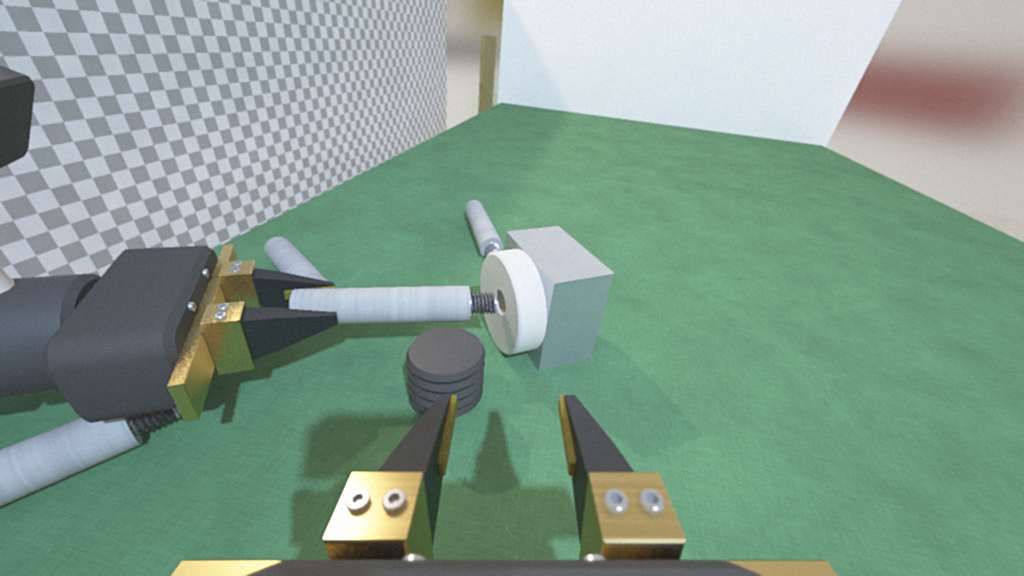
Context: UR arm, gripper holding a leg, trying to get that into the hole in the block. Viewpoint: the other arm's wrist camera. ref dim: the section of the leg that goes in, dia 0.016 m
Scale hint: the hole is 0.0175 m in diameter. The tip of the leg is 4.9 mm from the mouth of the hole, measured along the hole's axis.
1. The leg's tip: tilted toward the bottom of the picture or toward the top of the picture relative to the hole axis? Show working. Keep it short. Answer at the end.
Tip at [494, 303]
50 mm back along its center line: [421, 304]
If it were straight, that would be at [423, 315]
The difference has a component of 11.6 px toward the top of the picture
At about 1.51 px/mm, that's 11.6 / 1.51 = 7.7 mm
Its rear end leans asin(7.7 / 50) = 9° that way, so its tip points toward the bottom of the picture
So: down
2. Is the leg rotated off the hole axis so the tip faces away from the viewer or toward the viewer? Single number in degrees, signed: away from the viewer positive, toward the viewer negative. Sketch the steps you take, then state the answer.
If it were straight, the leg would be seen about 70° from end-on
It's seen about 80° from end-on
Its rear end leans 80 - 70 = 10° away from the viewer, so its tip points toward the viewer
So: -10
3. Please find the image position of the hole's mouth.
[500, 302]
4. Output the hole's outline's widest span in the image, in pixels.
24 px
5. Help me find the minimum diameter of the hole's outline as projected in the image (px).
9 px
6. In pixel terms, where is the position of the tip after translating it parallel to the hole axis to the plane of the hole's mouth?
[501, 301]
